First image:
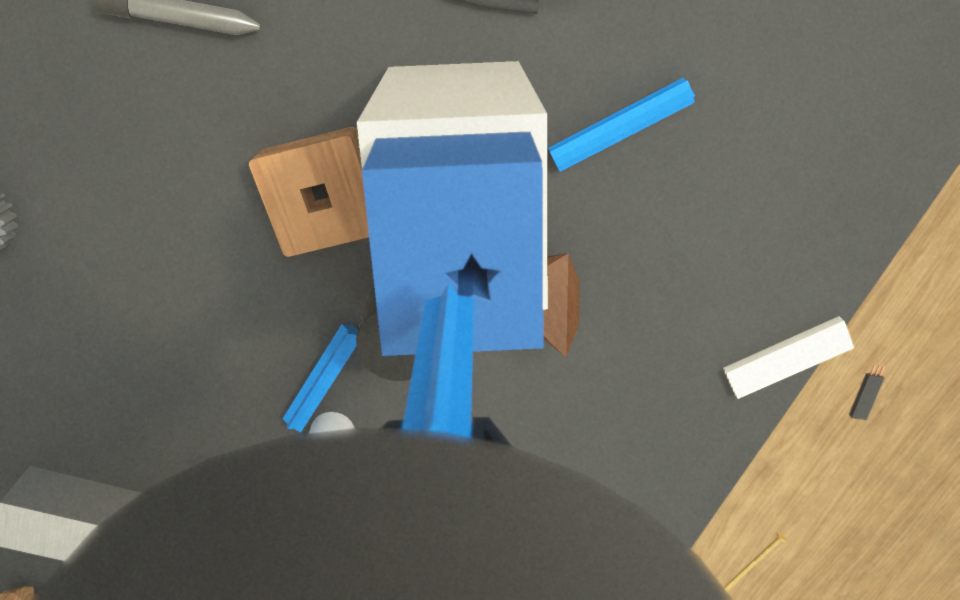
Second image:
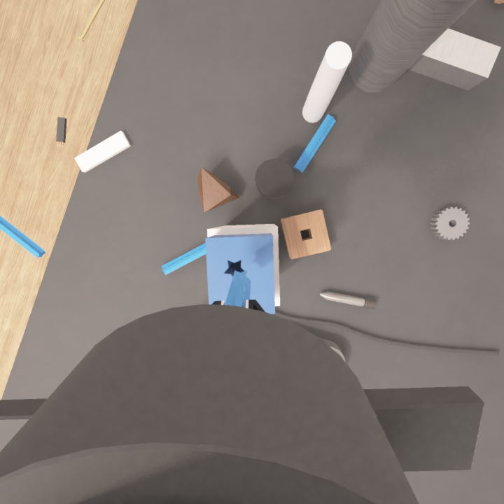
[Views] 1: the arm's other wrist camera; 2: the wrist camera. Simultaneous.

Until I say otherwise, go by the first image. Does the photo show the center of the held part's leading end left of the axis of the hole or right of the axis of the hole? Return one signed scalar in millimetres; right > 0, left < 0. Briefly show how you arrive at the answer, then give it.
Tip at [450, 306], hole at [472, 280]
Gap along the axis ≈ 20.5 mm
Pushed straight in, it lands at [450, 273]
Its miss has a component of 21.7 px left
Scale that way ≈ 3.64 px/mm
Offset = 21.7 / 3.64 = 6.0 mm
So: -6.0
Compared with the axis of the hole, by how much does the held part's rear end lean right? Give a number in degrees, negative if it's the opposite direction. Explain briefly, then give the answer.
Tip at [450, 306]
50 mm back along its center line: [439, 408]
If it were straight, that would be at [448, 420]
The difference has a component of 7.9 px left
At about 5.32 px/mm, that's 7.9 / 5.32 = 1.5 mm
Its rear end leans asin(1.5 / 50) = 2° that way, so its tip points right
So: -2
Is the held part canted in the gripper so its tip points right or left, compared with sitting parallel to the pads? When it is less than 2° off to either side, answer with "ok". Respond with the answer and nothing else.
ok
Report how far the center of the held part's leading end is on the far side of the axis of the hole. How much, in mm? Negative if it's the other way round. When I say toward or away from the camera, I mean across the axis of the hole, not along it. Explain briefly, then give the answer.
Tip at [450, 306], hole at [472, 280]
Gap along the axis ≈ 20.5 mm
Pushed straight in, it lands at [450, 273]
Its miss has a component of 7.2 px toward the camera
Scale that way ≈ 3.34 px/mm
Offset = 7.2 / 3.34 = 2.2 mm
So: -2.2
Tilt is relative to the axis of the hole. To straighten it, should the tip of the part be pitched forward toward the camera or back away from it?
The tip should be pitched forward toward the camera.
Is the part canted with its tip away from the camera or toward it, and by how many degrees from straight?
Tip away from the camera, 3°
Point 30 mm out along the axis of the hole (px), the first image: [475, 331]
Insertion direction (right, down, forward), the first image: [-0.03, -0.43, 0.90]
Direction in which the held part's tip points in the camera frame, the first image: [0.00, -0.38, 0.93]
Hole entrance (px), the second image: [234, 269]
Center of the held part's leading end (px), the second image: [241, 278]
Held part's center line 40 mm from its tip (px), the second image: [237, 298]
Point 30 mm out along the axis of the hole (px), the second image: [229, 277]
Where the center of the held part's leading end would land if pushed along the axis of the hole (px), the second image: [243, 272]
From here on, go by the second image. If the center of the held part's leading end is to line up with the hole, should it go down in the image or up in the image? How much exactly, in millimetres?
Up, 2.2 mm
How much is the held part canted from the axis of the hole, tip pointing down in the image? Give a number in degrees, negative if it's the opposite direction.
-3
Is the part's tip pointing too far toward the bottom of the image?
No
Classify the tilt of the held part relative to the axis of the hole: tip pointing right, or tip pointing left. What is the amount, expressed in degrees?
Left, 2°
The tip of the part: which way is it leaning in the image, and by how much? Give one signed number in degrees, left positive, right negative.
2°
